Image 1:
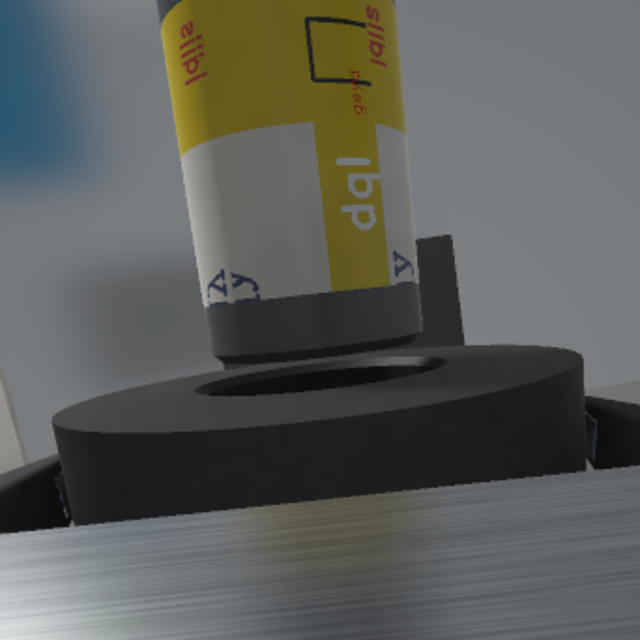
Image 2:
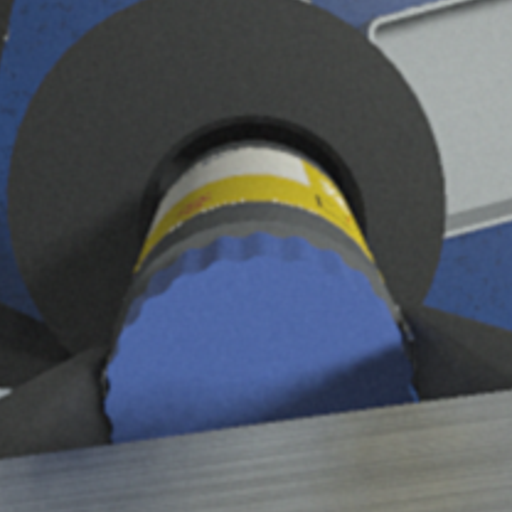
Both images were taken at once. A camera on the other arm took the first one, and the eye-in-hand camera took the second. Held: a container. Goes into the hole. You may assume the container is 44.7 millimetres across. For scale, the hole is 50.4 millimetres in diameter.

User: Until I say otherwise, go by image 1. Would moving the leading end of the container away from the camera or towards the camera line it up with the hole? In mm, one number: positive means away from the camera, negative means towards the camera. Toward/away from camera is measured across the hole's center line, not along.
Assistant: 0.0
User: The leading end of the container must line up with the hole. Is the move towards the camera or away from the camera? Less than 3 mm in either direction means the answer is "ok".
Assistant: ok
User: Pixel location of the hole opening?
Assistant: [321, 373]
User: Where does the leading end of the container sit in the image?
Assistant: [318, 350]
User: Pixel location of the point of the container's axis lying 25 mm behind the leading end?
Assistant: [304, 228]
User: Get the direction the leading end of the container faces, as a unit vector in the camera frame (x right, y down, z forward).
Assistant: [0.11, 0.97, 0.22]
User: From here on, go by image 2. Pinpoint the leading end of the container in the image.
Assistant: [253, 239]
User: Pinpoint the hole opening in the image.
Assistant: [253, 233]
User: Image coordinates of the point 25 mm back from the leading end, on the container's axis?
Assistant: [255, 270]
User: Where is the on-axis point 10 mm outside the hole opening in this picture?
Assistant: [253, 244]
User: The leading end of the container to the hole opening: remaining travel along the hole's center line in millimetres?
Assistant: 4.9 mm
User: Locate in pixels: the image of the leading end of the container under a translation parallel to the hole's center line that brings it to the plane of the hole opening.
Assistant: [253, 233]
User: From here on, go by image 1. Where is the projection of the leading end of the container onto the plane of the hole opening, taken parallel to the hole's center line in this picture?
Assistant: [321, 373]
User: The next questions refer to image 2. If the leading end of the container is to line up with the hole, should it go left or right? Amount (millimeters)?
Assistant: 0.0 mm
